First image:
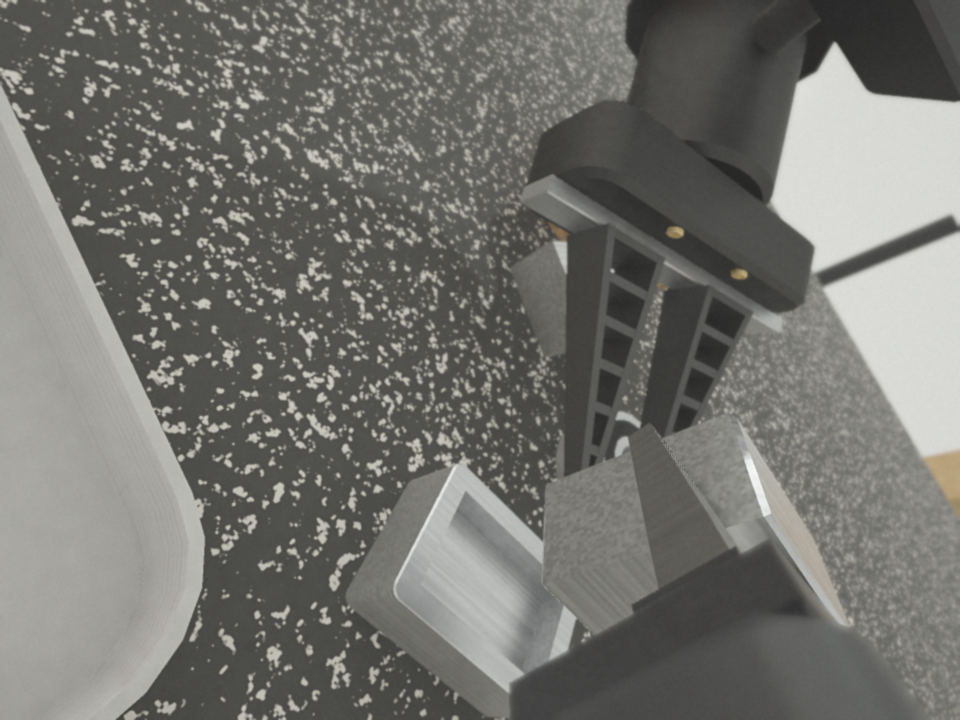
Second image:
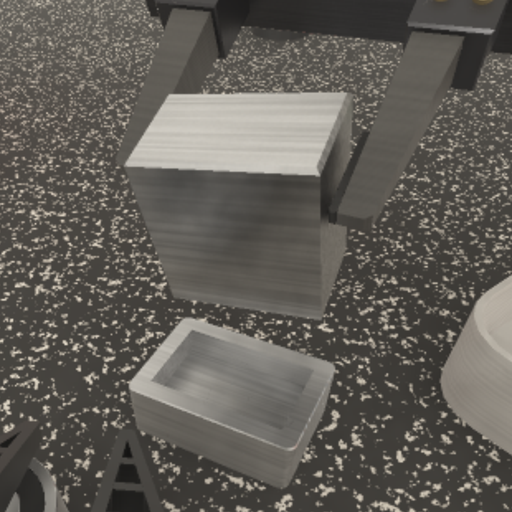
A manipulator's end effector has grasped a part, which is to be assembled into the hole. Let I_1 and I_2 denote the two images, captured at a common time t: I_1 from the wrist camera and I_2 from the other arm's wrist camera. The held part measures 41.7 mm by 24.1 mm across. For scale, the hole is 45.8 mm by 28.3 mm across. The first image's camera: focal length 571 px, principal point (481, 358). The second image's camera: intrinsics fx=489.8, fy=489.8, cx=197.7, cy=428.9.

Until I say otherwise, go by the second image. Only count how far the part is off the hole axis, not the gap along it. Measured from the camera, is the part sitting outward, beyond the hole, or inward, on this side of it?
Outward
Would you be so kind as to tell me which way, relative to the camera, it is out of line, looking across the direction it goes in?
Away from the camera
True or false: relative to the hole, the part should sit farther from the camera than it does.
False
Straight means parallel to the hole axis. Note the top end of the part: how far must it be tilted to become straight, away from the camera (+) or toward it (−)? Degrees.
11°
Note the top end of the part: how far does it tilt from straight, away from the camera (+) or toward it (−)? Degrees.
-11°
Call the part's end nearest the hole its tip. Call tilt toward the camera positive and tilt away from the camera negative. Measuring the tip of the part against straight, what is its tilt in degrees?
-11°
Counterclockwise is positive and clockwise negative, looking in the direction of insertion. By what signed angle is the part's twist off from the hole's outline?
+5°
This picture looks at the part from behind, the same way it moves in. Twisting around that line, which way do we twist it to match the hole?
Clockwise.
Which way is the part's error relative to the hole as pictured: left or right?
Right
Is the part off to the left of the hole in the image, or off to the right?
It's off to the right.
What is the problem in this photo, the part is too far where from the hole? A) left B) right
B
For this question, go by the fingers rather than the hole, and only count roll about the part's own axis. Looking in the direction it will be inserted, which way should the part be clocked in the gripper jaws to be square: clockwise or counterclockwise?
Clockwise
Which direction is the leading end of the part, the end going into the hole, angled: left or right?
right
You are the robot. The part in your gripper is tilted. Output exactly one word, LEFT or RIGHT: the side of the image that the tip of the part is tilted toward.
RIGHT
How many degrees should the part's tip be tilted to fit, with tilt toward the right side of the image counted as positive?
-10°
